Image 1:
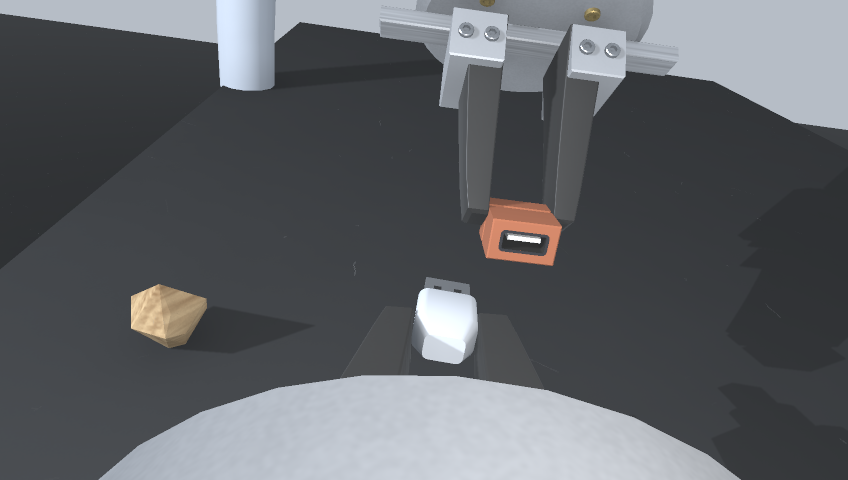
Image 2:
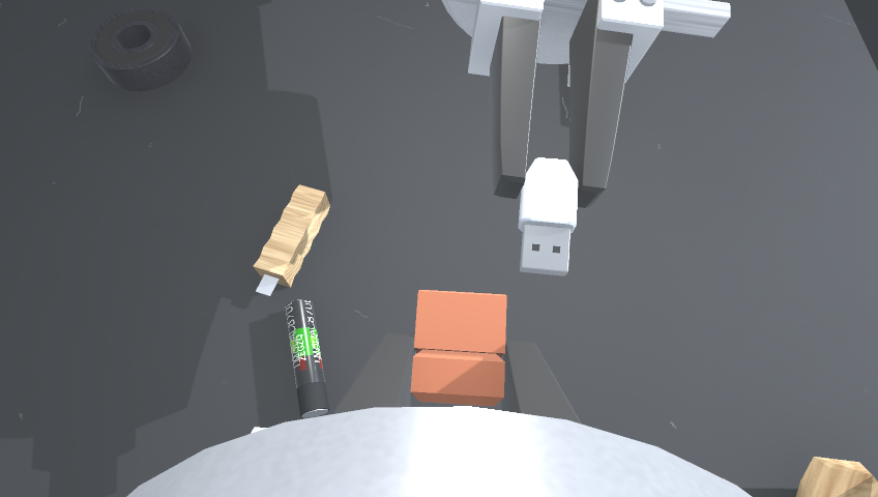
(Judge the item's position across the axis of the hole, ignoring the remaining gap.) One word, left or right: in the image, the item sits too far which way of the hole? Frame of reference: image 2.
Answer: right

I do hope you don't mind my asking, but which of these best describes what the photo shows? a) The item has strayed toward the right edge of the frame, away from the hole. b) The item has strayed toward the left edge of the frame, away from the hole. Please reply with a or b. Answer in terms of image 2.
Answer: a

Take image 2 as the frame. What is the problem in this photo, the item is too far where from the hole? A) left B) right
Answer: B

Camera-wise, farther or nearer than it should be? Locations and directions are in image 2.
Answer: Farther

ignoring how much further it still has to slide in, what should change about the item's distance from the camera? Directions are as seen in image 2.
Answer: make it closer

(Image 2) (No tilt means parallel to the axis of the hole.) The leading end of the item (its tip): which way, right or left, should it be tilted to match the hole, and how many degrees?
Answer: Right, 3°

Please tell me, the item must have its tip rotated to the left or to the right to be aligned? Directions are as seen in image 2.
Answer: To the right.

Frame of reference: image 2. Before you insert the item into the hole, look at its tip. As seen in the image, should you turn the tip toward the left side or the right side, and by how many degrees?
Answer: The right side, 3 degrees
